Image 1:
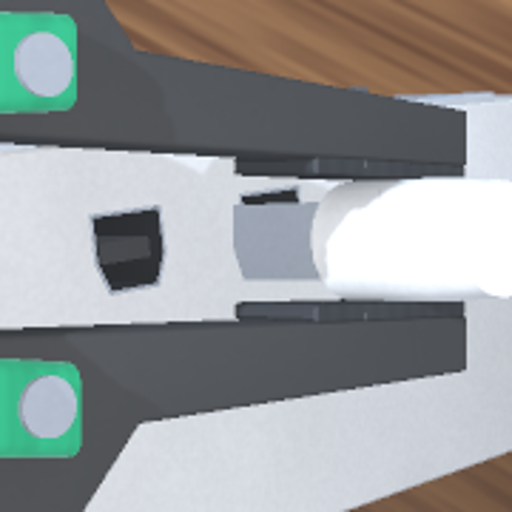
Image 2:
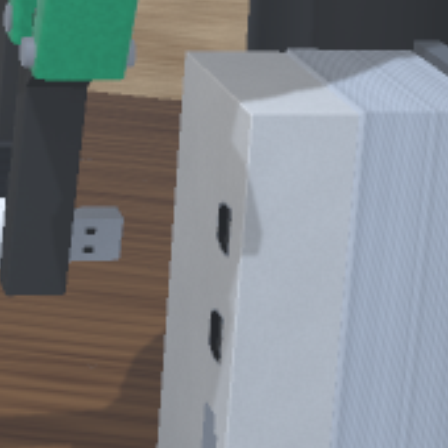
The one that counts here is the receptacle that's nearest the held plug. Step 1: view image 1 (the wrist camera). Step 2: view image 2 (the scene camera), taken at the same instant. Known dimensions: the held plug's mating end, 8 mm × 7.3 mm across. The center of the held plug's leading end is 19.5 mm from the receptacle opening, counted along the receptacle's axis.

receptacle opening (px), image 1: [130, 250]
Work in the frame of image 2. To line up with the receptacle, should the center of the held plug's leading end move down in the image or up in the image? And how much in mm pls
up, 0.2 mm
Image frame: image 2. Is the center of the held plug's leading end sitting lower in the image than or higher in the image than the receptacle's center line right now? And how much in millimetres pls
lower, 0.2 mm
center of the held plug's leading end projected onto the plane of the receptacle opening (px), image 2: [225, 228]
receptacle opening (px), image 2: [224, 227]
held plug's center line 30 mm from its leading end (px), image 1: [501, 238]
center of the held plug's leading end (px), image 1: [263, 243]
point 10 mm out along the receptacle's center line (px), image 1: [197, 251]
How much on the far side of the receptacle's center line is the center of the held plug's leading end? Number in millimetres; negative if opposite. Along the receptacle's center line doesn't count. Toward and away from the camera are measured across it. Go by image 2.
-0.9
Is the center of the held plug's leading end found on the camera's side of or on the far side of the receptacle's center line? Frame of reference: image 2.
camera's side
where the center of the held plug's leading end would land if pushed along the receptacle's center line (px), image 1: [128, 241]
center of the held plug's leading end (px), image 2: [117, 230]
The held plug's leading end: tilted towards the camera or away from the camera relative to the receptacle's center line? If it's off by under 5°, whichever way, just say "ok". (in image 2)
ok
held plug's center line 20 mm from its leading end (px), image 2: [2, 233]
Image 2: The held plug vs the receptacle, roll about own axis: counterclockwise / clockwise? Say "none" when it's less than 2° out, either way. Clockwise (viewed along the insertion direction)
clockwise
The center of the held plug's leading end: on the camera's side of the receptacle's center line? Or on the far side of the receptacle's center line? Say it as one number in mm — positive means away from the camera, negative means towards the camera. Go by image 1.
-0.2
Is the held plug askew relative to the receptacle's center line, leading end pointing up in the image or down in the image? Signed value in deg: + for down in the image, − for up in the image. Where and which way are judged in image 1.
+1
